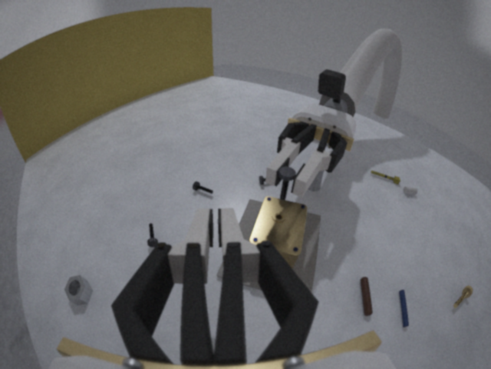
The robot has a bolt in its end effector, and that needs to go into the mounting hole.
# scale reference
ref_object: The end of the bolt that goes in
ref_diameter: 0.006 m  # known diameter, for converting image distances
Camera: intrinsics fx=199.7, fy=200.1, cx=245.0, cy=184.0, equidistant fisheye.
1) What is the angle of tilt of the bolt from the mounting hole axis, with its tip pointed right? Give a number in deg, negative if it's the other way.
+0.4
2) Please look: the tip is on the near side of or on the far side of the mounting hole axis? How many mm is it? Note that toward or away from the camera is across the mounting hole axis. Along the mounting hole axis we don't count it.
Near side, 0.1 mm
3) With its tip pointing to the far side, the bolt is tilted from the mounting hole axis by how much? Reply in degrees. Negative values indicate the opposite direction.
-0.1
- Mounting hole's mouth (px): (279, 216)
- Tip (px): (282, 198)
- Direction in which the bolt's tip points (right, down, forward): [-0.01, 0.74, 0.67]
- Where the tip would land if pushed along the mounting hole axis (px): (279, 216)
